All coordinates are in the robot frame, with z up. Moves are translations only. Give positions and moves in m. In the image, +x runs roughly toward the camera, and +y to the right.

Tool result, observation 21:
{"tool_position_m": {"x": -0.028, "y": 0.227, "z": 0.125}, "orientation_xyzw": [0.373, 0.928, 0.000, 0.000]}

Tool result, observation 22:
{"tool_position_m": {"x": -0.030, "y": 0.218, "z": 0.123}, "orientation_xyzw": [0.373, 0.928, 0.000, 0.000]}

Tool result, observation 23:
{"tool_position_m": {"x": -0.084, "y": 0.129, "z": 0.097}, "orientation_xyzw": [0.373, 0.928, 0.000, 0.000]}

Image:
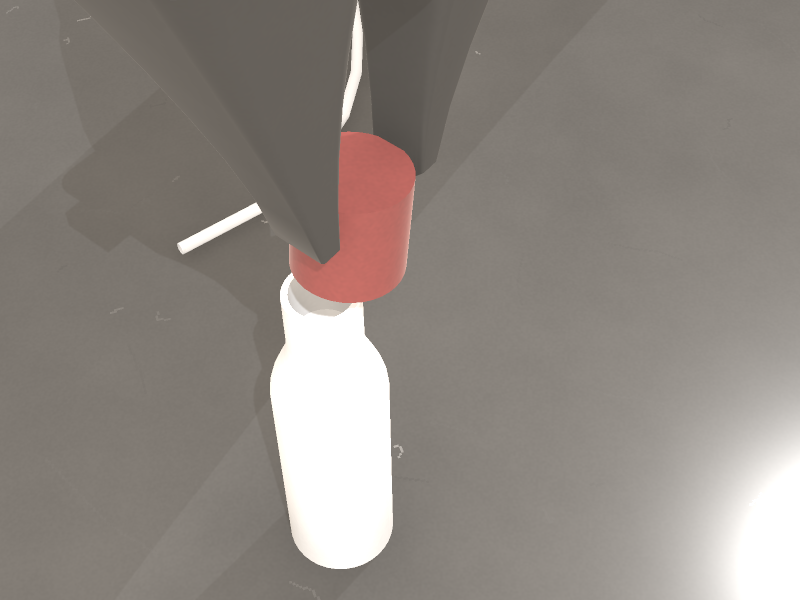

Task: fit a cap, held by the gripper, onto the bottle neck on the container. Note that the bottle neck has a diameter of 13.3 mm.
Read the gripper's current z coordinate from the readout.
0.097 m

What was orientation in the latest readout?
[0.373, 0.928, 0.000, 0.000]
